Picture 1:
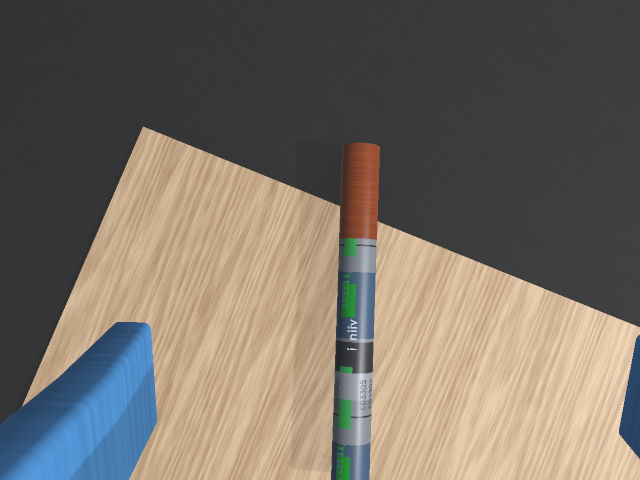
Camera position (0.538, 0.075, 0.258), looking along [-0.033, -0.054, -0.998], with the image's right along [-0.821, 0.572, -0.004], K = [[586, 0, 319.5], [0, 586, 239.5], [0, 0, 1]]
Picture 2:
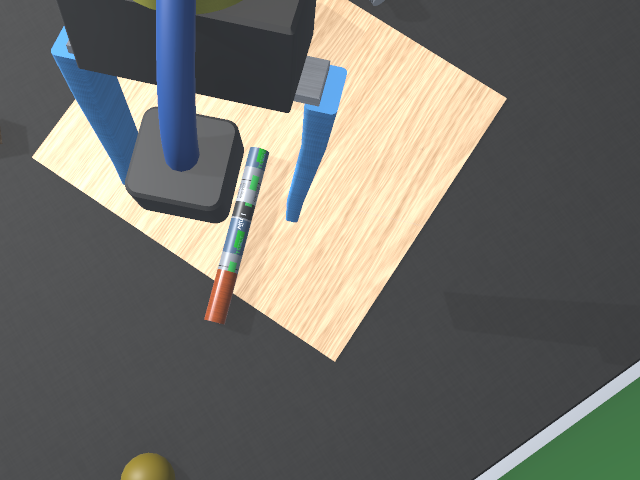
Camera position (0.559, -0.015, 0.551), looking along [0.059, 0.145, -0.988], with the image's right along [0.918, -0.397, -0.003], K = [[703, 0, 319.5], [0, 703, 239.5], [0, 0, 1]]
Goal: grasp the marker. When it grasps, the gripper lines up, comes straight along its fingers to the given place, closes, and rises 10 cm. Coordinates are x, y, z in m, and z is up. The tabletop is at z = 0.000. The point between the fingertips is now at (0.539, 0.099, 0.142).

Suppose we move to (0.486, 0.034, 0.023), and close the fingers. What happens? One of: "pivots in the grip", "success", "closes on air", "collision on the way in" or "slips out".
closes on air

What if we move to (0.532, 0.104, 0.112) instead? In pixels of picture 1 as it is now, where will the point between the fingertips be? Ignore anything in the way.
(408, 361)

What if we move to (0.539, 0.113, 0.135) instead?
(424, 430)

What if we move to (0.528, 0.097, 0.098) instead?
(399, 323)

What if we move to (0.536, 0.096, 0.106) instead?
(374, 340)
